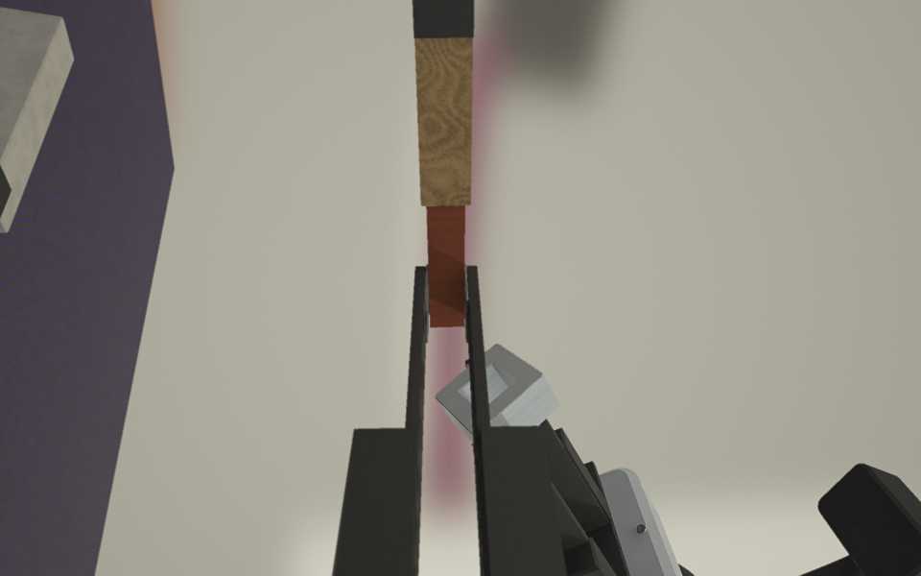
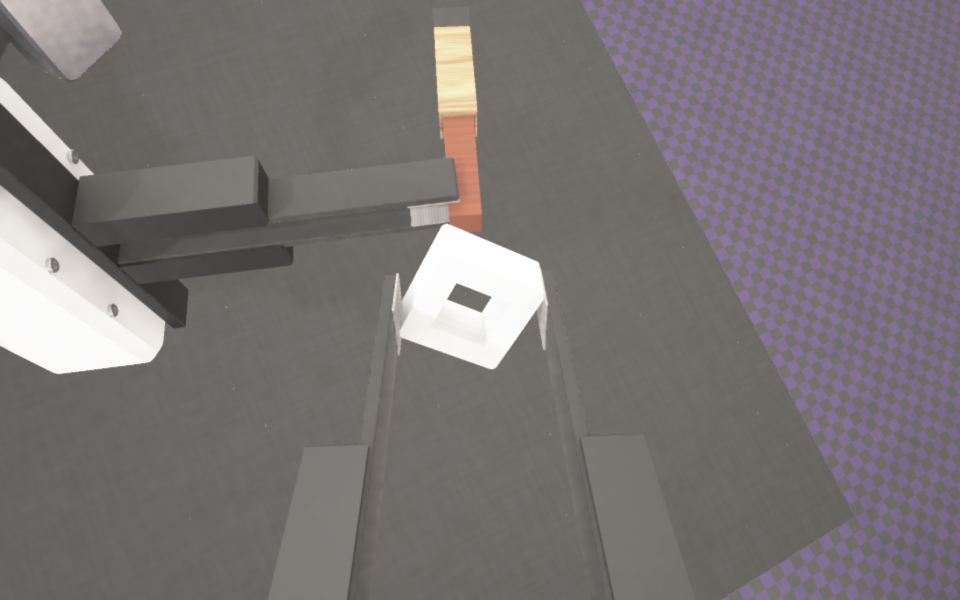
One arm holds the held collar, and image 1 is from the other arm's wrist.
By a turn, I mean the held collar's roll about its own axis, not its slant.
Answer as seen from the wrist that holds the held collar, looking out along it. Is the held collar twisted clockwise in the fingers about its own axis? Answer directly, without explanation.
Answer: Yes

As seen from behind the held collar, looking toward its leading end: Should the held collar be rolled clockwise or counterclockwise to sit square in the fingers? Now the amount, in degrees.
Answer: Counterclockwise, 28.0°

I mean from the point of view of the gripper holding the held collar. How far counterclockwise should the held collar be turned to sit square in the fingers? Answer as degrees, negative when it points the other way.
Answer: 28.0

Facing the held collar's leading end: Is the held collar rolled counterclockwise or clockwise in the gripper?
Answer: Counterclockwise
